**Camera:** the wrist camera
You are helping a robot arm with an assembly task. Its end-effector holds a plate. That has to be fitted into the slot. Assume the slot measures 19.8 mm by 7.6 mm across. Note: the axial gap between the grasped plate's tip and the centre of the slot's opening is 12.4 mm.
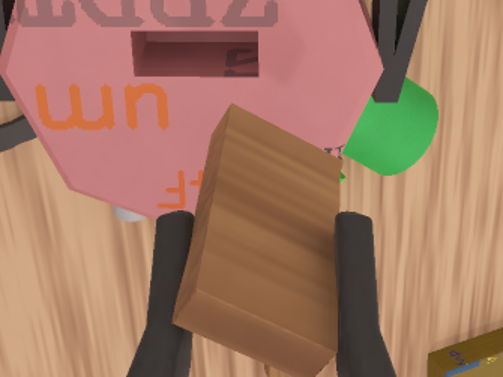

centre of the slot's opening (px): (195, 54)
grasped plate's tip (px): (276, 146)
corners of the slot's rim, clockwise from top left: (130, 30), (258, 30), (258, 77), (134, 76)
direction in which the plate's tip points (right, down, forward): [0.07, -0.64, 0.77]
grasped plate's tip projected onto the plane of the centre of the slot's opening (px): (276, 112)

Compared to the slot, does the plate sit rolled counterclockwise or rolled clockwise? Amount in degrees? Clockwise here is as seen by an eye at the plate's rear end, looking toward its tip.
clockwise, 30°

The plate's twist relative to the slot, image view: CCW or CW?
CW

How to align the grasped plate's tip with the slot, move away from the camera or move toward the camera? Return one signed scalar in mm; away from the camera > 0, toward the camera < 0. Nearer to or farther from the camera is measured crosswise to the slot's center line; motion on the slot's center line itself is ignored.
-8.3

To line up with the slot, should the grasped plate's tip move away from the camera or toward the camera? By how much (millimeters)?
toward, 8.3 mm

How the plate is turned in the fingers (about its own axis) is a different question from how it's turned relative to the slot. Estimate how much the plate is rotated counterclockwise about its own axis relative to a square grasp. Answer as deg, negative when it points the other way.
-29

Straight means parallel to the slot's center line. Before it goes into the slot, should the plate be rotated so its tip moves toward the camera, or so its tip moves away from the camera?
It should be rotated so its tip moves away from the camera.

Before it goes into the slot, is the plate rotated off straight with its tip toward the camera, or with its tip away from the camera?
It's rotated with its tip toward the camera.

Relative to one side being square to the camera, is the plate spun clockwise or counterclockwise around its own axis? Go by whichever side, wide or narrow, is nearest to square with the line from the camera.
clockwise

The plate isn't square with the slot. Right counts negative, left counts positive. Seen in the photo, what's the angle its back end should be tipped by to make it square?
-2°

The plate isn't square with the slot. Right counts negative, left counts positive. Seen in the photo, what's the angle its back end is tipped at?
2°
